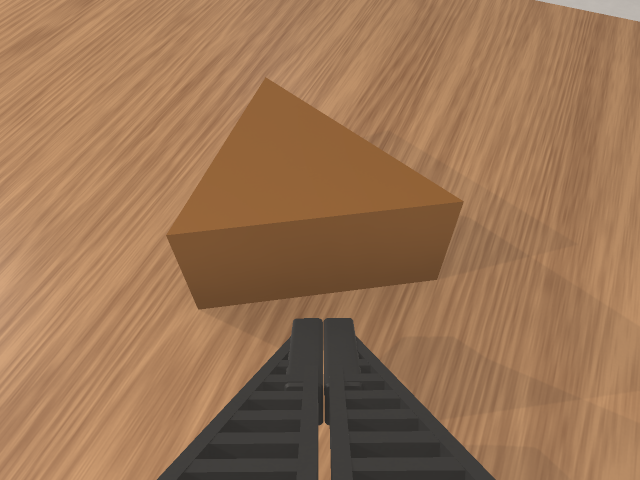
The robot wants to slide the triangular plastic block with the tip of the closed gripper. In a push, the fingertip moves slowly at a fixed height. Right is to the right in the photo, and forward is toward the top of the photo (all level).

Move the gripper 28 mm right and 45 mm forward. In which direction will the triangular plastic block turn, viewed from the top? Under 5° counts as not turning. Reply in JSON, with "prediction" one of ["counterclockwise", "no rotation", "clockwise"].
{"prediction": "counterclockwise"}

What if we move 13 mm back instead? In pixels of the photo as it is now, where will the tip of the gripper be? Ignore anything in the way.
(323, 377)

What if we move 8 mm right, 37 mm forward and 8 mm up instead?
(348, 215)

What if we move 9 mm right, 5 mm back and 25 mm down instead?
(351, 382)

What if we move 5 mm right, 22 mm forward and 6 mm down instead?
(337, 281)

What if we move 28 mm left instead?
(226, 334)
